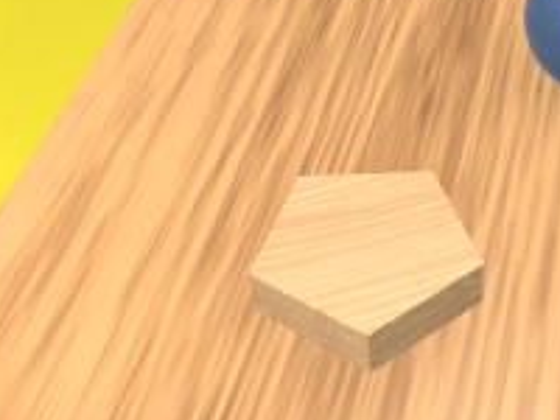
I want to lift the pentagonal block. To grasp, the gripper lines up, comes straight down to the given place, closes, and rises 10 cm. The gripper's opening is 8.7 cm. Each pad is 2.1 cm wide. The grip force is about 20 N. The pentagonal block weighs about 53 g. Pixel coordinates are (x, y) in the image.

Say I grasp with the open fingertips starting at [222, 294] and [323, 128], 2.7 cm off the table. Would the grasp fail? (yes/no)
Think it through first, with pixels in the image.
Way in: clear.
Between the pads: nothing. They close 0.6 cm short of it.
Answer: yes
